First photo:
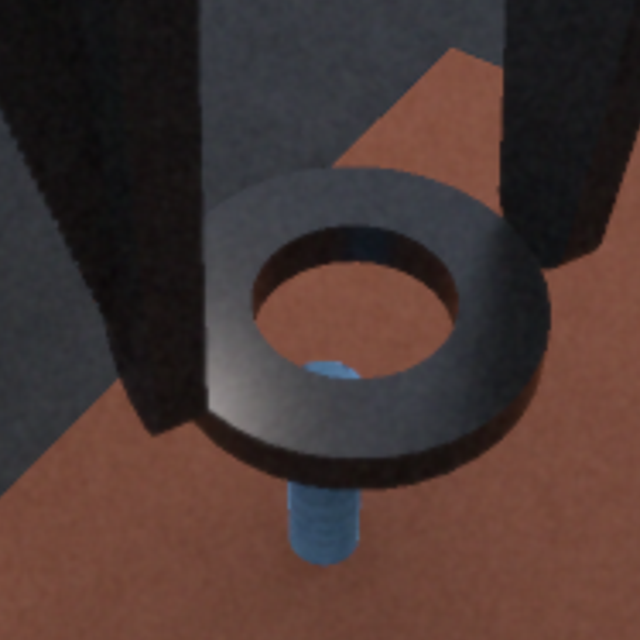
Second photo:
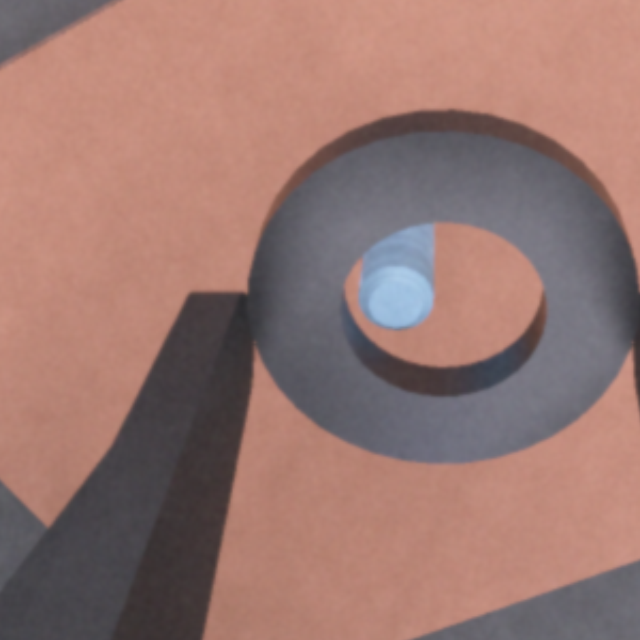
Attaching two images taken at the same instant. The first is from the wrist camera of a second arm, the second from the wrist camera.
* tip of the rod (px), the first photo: x=324, y=383
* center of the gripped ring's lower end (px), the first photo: x=354, y=334
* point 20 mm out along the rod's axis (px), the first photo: x=325, y=204
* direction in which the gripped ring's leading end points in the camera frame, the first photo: [-0.01, 0.70, 0.71]
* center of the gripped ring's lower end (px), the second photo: x=443, y=285
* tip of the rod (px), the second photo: x=395, y=304
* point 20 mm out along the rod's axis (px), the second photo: x=385, y=453
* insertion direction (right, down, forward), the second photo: [0.00, -0.57, 0.82]
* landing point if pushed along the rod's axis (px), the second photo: x=443, y=278
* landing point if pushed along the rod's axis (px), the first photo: x=353, y=343
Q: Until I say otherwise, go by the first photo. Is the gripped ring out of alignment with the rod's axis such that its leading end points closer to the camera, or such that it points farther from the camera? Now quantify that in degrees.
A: 0.0°
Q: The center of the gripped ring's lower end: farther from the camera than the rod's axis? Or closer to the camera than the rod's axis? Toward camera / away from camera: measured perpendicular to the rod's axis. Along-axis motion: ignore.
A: farther
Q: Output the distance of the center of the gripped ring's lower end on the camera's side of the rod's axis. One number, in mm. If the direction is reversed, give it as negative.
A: -4.4
